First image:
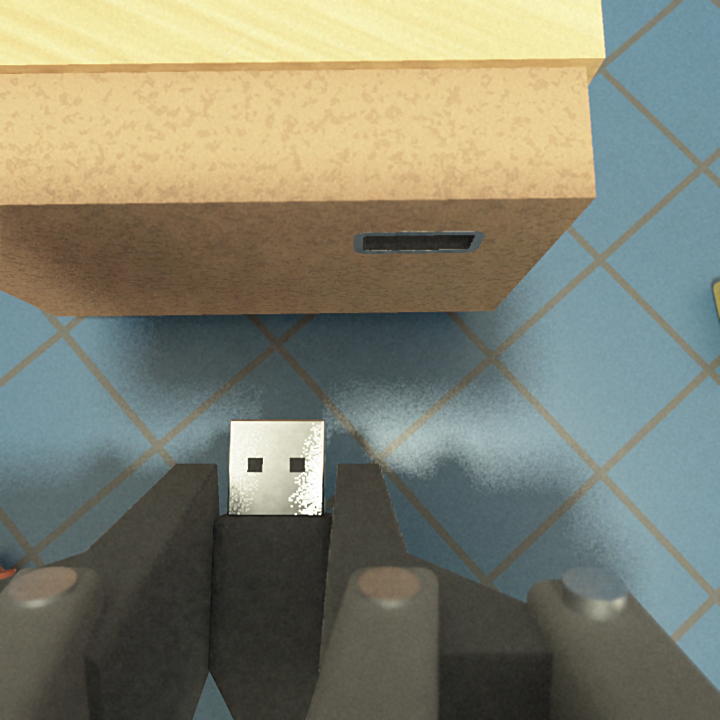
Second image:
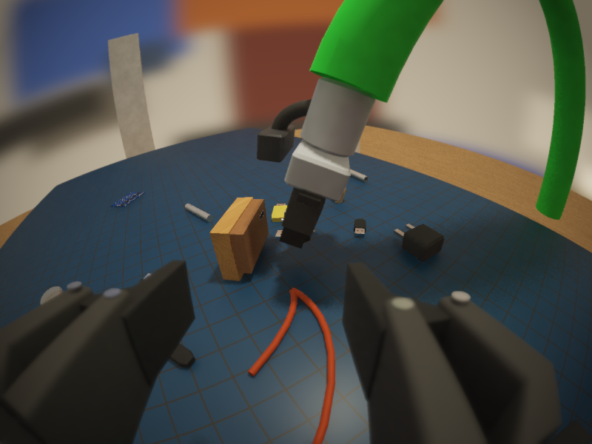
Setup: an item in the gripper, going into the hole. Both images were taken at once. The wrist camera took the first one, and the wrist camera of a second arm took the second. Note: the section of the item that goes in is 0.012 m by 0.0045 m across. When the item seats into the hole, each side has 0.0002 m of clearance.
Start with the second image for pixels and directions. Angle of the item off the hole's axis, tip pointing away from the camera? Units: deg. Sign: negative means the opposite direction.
1
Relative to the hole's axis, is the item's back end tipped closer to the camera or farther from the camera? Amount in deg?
closer, 1 degree
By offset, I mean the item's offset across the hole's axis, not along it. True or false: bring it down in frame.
False
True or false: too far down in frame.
True
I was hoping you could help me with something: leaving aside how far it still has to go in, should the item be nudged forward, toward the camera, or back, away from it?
back
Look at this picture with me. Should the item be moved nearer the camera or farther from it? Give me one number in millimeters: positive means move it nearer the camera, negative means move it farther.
-8 mm
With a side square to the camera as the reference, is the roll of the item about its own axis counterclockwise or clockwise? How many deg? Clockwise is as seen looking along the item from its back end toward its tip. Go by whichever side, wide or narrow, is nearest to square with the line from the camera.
Unclear from this view: somewhere between 2 degrees counterclockwise and 42 degrees counterclockwise. I'd look again from closer, or from another side.
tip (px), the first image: (279, 420)
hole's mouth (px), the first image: (417, 242)
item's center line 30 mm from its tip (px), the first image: (274, 665)
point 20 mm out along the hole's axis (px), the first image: (422, 418)
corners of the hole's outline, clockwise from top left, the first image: (362, 235), (476, 234), (468, 249), (362, 250)
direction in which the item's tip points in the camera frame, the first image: [0.00, -0.99, 0.16]
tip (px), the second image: (276, 234)
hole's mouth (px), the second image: (261, 215)
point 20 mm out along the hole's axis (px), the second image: (279, 215)
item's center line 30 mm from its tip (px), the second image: (305, 235)
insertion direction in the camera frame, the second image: [-0.99, -0.02, 0.16]
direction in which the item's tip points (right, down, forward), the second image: [-0.99, -0.03, 0.17]
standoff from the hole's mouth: 19 mm
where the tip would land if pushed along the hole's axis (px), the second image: (259, 234)
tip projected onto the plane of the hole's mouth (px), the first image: (280, 278)
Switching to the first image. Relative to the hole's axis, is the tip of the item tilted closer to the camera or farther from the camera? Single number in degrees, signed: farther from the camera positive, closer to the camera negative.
0
